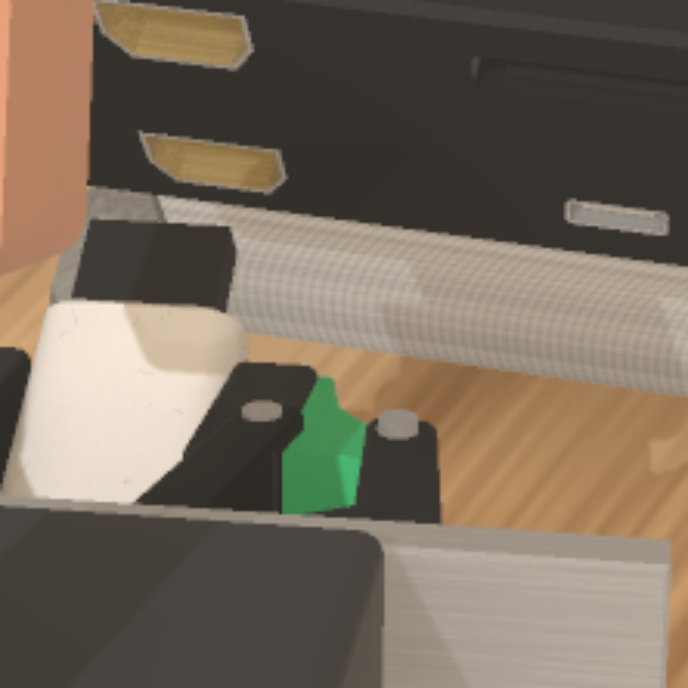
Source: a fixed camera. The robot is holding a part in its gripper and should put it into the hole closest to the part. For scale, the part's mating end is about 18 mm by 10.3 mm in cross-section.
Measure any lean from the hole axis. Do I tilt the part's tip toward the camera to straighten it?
Yes.

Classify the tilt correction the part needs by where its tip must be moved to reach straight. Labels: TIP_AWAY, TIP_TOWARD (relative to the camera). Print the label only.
TIP_TOWARD

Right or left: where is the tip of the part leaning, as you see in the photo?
left

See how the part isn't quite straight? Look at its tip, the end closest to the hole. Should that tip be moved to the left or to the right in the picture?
Right

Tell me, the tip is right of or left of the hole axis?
Left

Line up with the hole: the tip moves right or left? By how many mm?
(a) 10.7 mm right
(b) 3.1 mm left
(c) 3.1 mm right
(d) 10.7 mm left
c

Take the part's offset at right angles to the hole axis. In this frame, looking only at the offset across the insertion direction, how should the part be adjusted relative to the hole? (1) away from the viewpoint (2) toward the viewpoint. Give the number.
1

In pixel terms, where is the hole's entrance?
(215,164)

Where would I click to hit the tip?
(167,242)

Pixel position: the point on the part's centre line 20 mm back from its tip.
(136,384)

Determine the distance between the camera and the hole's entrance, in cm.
26.2 cm

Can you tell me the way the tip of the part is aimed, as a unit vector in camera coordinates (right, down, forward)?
[0.09, -0.80, 0.60]

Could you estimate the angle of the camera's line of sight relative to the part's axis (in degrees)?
61 deg

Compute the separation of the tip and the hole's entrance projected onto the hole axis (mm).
17.6 mm

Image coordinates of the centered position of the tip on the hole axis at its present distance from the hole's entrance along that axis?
(181,277)

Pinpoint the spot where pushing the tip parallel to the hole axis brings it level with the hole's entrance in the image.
(203,127)

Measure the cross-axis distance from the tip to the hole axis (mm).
9.3 mm
